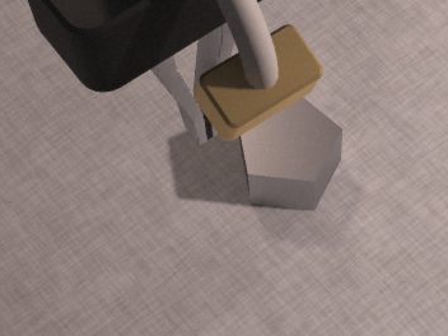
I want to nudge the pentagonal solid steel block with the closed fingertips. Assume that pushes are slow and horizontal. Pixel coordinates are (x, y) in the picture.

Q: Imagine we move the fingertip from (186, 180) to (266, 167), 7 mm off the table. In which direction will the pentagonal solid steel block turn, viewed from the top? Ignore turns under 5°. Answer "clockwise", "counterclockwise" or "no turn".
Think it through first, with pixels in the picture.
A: In the picture, it goes mostly right.
The center of mass is at (287, 153). Projected to the push's height, it's at (288, 163).
The push's line passes through the center of mass.
Pushing right, through the center of mass, slides it with almost no turn.
Answer: no turn
